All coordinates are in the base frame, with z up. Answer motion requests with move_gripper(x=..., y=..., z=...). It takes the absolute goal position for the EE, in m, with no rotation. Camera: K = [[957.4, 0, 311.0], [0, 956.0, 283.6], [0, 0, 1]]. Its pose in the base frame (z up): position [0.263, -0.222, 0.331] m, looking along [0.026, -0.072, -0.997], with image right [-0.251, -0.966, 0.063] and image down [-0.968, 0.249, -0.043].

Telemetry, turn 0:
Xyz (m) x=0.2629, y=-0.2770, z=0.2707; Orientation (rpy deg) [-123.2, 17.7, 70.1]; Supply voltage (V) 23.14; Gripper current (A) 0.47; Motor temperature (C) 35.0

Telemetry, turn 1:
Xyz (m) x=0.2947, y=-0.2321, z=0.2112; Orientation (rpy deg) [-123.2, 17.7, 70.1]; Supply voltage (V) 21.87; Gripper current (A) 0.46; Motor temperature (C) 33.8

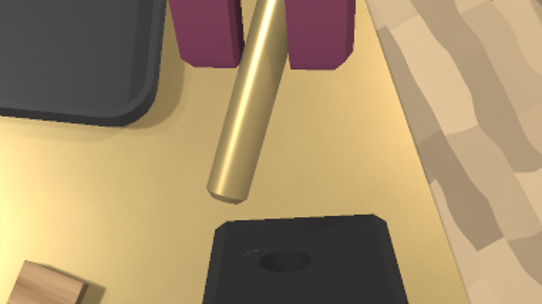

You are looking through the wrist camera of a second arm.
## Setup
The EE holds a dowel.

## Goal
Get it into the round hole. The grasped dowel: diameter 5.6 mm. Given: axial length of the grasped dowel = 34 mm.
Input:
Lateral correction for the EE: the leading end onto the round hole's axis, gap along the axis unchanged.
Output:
move_gripper(x=0.2937, y=-0.2396, z=0.2106)
